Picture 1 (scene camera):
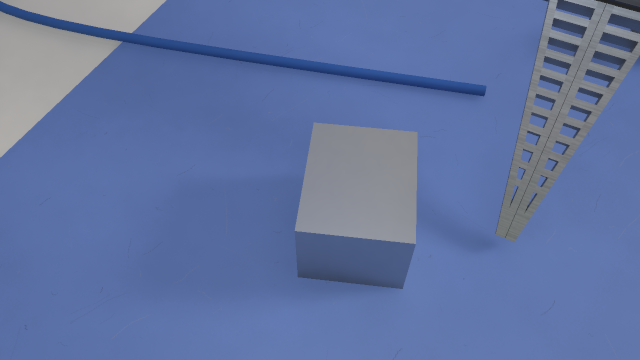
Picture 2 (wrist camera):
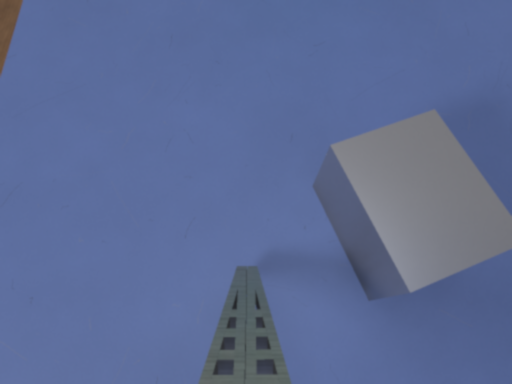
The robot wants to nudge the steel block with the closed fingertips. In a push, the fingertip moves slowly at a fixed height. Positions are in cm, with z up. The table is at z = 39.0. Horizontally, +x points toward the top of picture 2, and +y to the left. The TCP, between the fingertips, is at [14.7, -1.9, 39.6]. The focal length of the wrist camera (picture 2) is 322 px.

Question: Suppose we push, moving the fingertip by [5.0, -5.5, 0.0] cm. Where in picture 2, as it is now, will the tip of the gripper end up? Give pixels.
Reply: [359, 169]

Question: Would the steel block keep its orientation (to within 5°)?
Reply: No.
